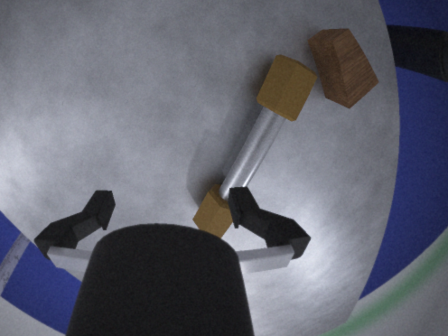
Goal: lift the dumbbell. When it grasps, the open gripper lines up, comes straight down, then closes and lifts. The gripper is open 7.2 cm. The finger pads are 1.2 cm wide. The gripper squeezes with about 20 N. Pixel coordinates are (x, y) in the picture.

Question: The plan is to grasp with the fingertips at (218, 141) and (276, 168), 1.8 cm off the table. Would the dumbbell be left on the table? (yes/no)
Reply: no
